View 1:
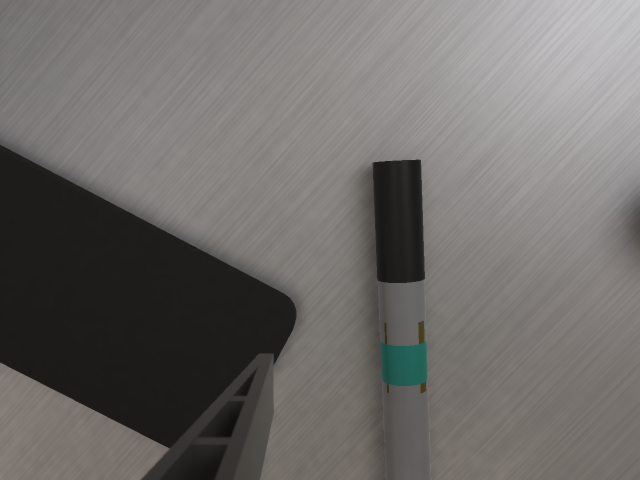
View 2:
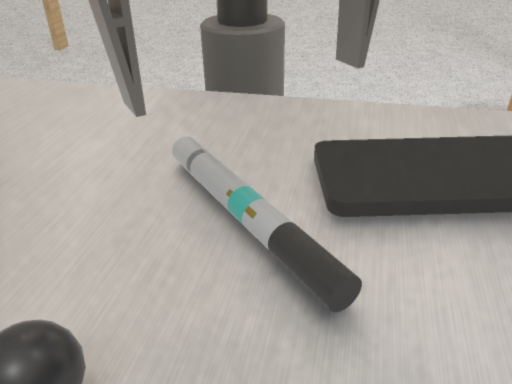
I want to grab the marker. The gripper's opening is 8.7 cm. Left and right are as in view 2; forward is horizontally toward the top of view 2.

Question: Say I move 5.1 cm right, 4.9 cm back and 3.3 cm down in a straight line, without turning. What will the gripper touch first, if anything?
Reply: Nothing
